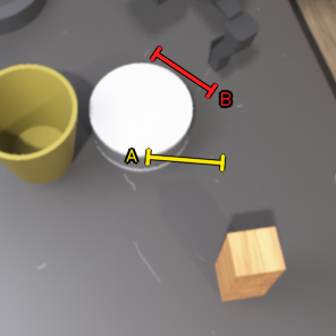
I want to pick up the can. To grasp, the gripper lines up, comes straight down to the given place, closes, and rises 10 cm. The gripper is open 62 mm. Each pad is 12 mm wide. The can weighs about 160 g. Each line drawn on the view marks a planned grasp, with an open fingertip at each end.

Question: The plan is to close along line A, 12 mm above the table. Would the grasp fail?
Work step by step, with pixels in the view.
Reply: Open fingertips: [148, 156] and [222, 163]
Way in: a finger hits the can at [146, 152].
Answer: Yes.
